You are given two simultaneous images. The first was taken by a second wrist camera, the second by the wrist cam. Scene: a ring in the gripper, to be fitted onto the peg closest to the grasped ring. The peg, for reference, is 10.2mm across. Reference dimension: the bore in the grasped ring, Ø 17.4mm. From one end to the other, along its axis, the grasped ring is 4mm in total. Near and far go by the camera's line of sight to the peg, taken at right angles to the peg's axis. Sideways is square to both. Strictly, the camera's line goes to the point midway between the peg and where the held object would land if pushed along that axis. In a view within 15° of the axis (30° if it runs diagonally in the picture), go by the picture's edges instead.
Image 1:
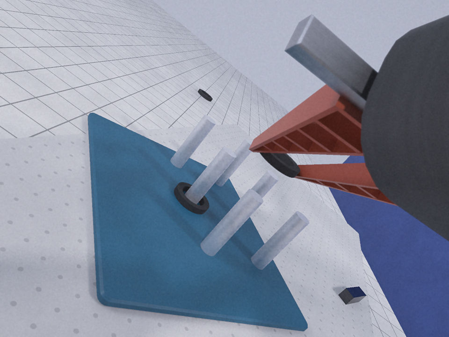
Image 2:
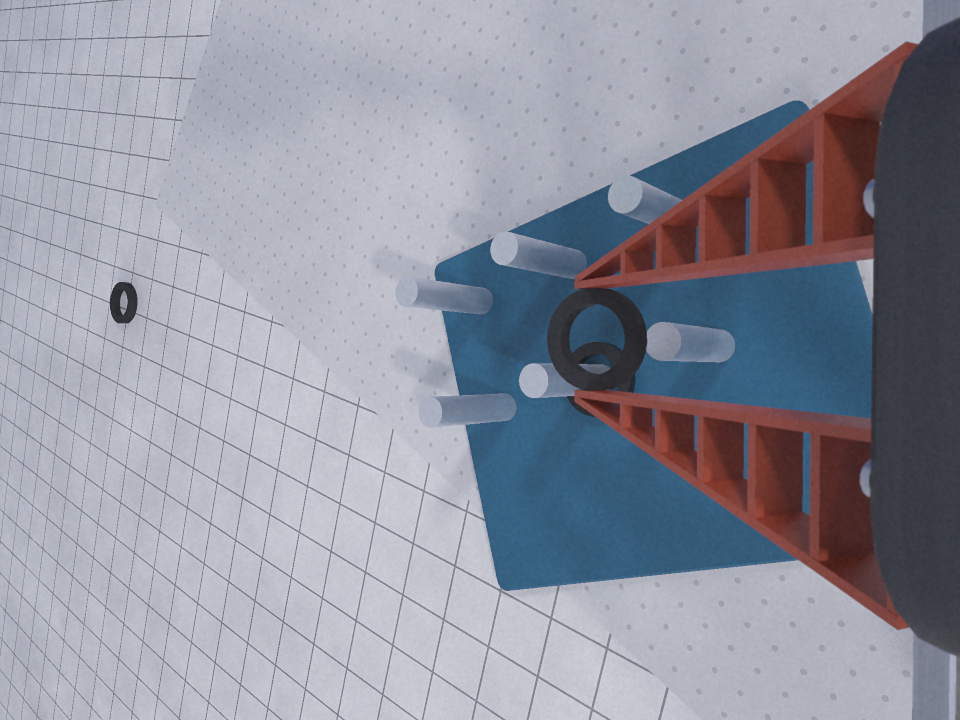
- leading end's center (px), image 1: [276, 161]
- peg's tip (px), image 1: [255, 195]
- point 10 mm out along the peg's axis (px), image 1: [268, 182]
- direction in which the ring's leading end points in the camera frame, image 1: [-0.58, 0.74, 0.34]
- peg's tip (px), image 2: [662, 341]
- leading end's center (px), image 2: [599, 339]
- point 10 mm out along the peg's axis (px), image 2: [646, 340]
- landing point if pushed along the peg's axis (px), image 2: [633, 341]
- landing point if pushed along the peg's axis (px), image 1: [253, 187]

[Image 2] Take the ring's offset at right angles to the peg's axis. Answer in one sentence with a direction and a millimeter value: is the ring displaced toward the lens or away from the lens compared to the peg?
It is displaced 8.2 mm away from the lens.

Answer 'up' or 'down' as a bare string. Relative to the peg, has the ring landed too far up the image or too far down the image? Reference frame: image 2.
down

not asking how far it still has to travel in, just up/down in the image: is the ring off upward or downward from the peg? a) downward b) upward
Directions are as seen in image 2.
a

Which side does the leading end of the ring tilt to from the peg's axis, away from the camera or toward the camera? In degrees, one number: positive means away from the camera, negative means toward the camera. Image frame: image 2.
1

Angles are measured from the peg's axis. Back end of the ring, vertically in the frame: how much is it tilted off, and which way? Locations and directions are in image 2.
2°, down

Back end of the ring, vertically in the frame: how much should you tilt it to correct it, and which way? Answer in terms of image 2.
2°, up
